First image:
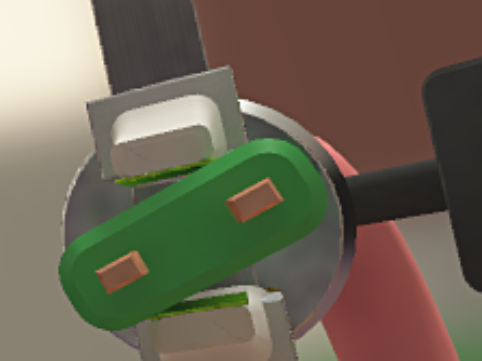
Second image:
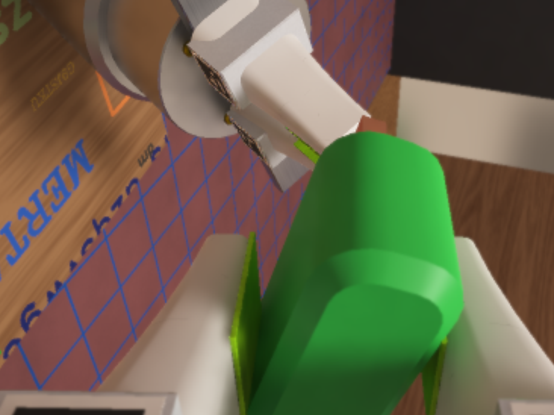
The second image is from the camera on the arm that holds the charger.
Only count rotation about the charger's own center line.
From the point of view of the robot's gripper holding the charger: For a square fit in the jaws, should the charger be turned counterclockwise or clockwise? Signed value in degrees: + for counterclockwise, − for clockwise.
18.9
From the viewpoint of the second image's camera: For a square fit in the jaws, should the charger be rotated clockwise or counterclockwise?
Counterclockwise
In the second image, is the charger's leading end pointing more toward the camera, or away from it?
Away
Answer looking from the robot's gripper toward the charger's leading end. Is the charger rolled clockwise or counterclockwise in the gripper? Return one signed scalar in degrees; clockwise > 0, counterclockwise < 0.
18.9
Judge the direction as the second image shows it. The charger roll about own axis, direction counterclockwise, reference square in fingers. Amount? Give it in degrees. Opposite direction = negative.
-18.9
